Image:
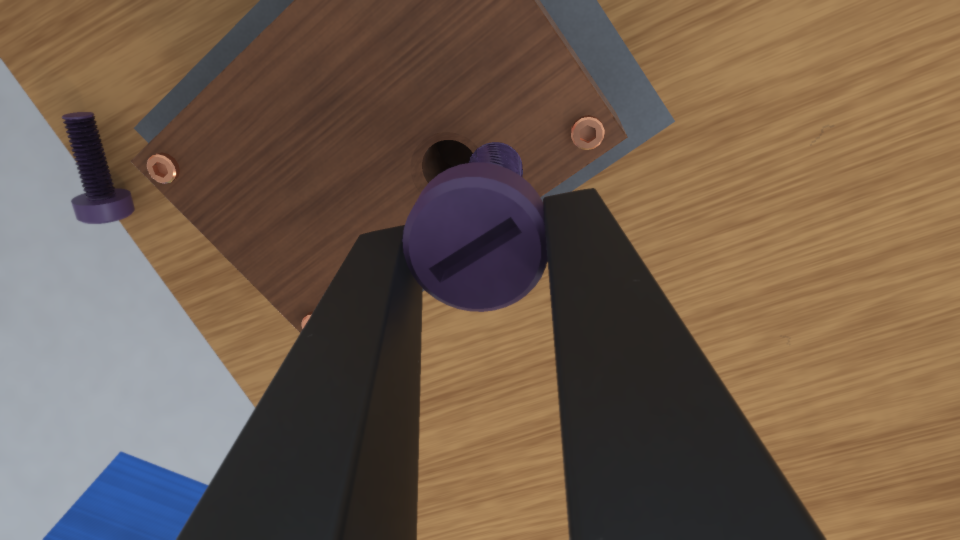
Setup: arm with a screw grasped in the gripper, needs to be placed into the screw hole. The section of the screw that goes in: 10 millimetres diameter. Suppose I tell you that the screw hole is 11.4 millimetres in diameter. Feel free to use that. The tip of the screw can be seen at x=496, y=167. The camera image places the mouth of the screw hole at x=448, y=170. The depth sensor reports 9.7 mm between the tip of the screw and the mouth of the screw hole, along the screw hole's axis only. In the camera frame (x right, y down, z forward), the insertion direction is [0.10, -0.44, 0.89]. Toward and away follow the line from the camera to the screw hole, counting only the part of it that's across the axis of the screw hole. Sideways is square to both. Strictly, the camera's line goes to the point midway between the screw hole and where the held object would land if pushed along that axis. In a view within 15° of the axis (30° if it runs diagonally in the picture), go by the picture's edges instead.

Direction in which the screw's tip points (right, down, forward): [0.10, -0.44, 0.89]
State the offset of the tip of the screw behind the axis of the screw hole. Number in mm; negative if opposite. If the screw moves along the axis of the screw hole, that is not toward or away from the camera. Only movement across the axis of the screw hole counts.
-7.1
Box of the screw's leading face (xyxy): [469, 141, 522, 192]
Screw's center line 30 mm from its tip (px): x=479, y=230
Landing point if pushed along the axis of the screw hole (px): x=499, y=153
